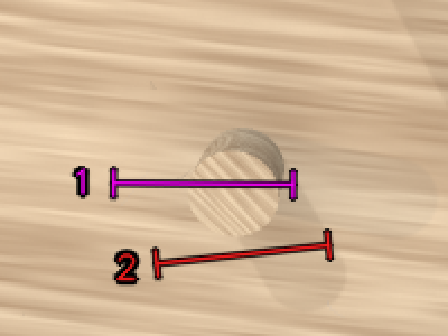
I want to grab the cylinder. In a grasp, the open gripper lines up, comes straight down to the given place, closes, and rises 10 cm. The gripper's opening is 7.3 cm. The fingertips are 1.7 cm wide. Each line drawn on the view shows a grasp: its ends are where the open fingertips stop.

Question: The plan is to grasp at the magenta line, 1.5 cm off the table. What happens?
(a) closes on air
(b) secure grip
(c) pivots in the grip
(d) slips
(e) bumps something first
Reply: b
